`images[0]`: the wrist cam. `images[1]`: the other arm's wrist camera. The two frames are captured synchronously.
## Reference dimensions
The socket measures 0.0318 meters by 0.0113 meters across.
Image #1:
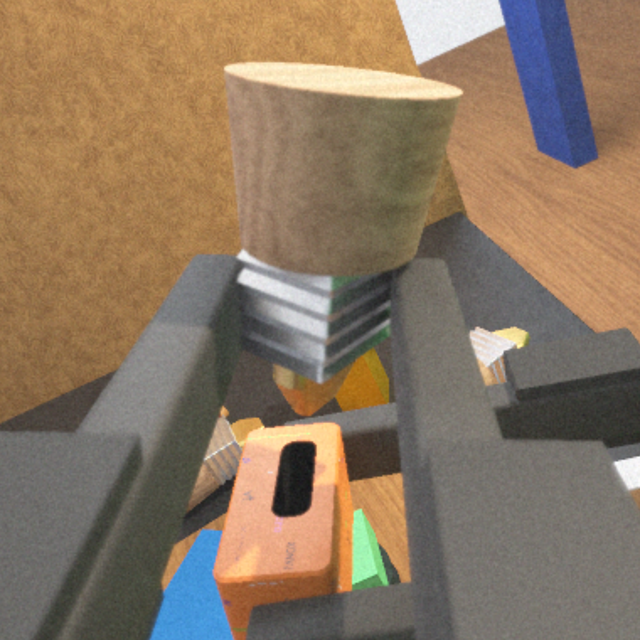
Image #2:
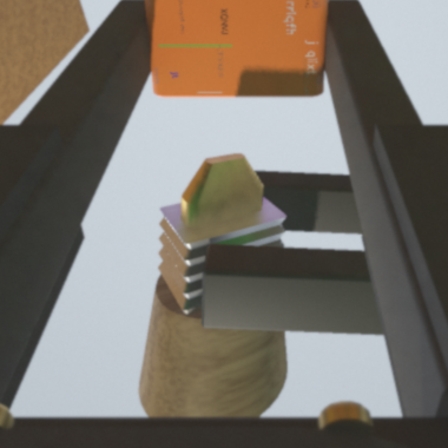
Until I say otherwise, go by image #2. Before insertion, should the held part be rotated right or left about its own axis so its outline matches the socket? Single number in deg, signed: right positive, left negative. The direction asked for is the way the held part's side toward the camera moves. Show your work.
Across its leading end, its midline runs from (205, 161) to (243, 154)
Matched to the socket, that would run from (204, 156) to (246, 158)
So it's rolled about 31° right
So: -31

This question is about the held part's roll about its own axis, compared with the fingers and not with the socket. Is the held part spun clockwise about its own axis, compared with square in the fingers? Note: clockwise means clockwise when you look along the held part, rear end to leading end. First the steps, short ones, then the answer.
Across its leading end, its midline runs from (205, 161) to (243, 154)
Square in the fingers, that would run from (204, 156) to (246, 158)
So it's rolled about 31° clockwise
So: yes

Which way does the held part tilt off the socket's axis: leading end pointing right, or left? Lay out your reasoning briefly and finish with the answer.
Leading end at (225, 157)
50 mm back along its center line: (219, 286)
If it were straight, that would be at (228, 265)
The difference has a component of 9.6 px left
At about 2.6 px/mm, that's 9.6 / 2.6 = 3.7 mm
Its rear end leans asin(3.7 / 50) = 4° that way, so its leading end points right
So: right

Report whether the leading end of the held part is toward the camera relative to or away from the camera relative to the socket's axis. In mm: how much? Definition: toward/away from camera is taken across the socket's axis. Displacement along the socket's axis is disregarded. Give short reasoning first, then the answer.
Image #2: leading end at (225, 157), socket at (226, 82)
Image #1: leading end at (315, 401), socket at (295, 476)
Let g be the gap along the axis, d the offset away from image #2's camera, and s the offset to the right in image #2
s ≈ -1.2 mm
In image #2 it looks 27.2 mm out along the axis: 0.91 g - 0.42 d = 27.2
In image #1 it looks 9.4 mm across the axis (right is positive): -0.94 d - 0.33 s = 9.4
Solving: g = 25.5 mm, d = -9.6 mm
So: 9.6 mm toward

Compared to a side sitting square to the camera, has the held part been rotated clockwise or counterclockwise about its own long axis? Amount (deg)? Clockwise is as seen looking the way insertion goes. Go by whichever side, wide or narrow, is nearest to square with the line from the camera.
27 deg clockwise

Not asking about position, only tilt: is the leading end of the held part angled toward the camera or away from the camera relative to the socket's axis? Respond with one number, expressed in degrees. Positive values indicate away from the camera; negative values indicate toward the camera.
12

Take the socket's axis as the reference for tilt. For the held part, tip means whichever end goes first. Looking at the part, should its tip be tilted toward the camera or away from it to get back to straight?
toward
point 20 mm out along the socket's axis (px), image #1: (284, 421)
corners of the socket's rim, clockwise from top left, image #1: (282, 442), (317, 438), (310, 515), (269, 519)
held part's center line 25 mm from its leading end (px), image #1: (323, 320)
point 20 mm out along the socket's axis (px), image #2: (227, 130)
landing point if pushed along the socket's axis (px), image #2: (223, 94)
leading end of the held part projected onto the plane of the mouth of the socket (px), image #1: (328, 472)

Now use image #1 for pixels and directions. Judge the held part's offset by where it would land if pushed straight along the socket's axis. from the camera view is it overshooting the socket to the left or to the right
to the right
